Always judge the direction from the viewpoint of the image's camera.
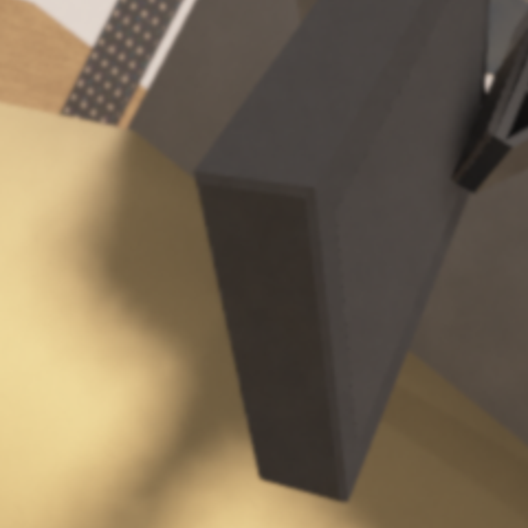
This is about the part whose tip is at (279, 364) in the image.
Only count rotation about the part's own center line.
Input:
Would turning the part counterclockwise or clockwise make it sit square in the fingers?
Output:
clockwise
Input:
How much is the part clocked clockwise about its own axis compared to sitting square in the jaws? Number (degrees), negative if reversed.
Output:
-29.5
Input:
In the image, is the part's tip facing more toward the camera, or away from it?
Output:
toward
